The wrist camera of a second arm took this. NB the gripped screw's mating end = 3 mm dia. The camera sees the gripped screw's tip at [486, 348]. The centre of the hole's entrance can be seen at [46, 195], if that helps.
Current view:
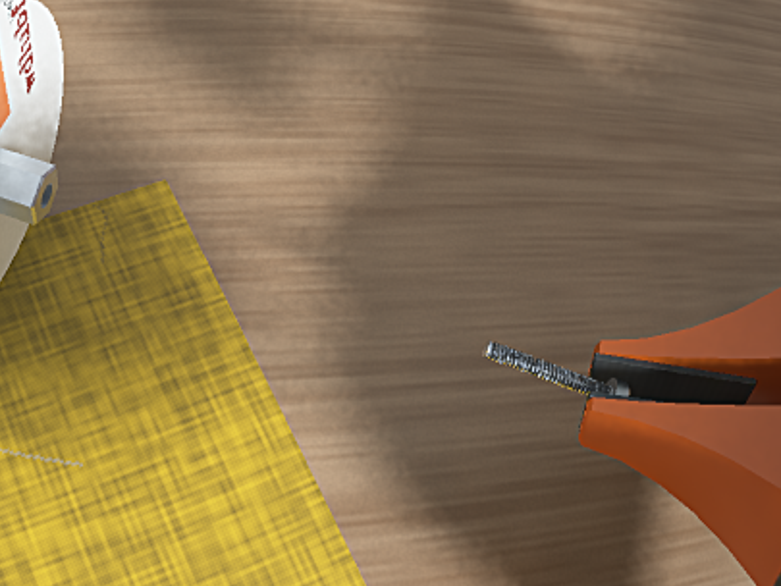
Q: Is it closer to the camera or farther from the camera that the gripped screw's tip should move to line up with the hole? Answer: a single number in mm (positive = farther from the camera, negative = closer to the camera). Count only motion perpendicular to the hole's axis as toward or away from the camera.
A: 0.5
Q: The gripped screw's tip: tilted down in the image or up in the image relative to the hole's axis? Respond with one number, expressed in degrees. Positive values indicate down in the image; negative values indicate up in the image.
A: 0
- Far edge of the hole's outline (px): [50, 197]
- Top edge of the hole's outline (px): [50, 183]
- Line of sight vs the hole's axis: 72 degrees
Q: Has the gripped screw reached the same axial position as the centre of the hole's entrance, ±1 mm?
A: No
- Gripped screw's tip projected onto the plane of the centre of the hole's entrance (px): [46, 194]
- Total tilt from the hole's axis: 0 degrees
